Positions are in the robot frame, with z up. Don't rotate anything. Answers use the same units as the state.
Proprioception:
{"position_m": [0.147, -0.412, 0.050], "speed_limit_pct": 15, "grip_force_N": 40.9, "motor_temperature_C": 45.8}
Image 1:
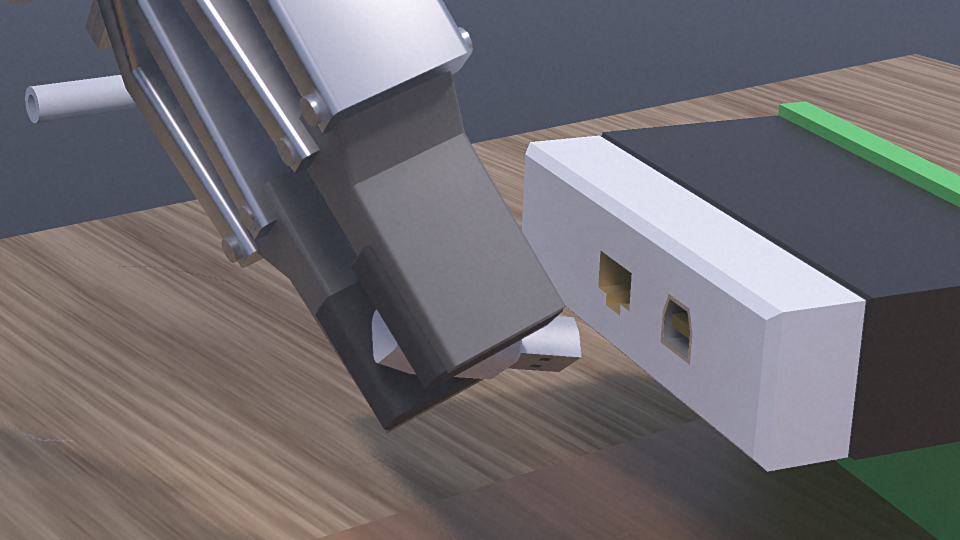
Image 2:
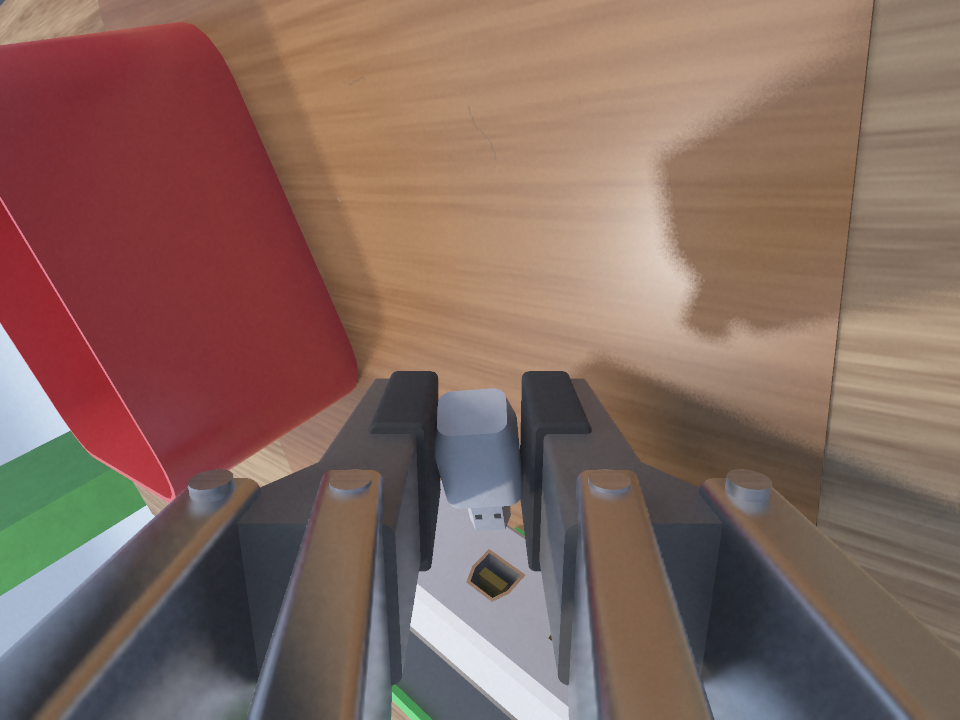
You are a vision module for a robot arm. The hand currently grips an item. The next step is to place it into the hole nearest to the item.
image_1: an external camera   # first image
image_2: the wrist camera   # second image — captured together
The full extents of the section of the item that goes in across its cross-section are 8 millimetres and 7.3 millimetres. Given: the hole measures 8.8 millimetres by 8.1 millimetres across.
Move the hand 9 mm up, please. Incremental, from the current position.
[0.000, 0.000, 0.009]
